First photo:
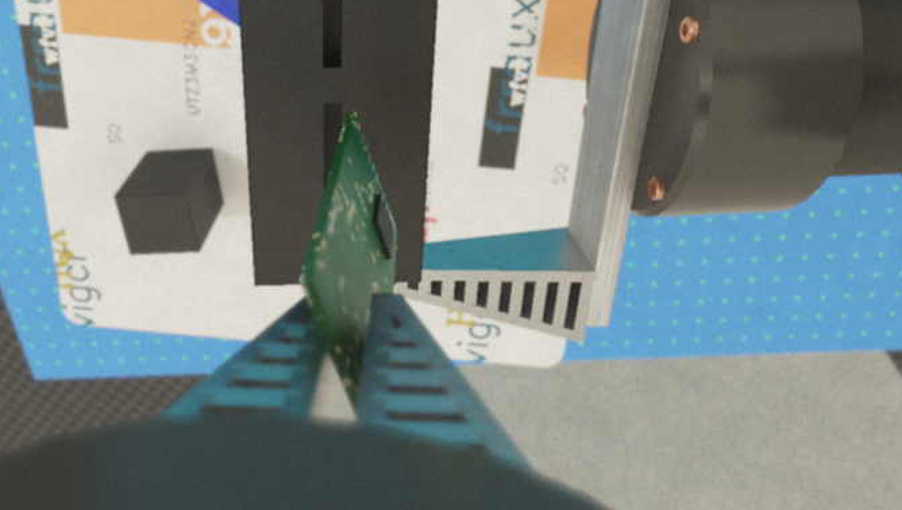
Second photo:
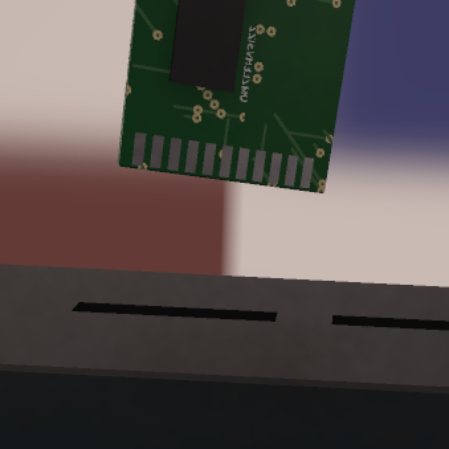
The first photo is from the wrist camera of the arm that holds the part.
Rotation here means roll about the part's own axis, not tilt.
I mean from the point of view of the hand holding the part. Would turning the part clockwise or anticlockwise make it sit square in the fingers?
Clockwise
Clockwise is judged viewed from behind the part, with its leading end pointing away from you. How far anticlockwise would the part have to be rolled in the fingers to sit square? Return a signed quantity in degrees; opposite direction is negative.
-20
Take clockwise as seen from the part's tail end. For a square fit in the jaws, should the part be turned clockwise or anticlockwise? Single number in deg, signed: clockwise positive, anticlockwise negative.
+20
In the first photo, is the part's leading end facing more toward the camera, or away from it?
Away
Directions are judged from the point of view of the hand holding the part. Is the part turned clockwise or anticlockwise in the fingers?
Anticlockwise
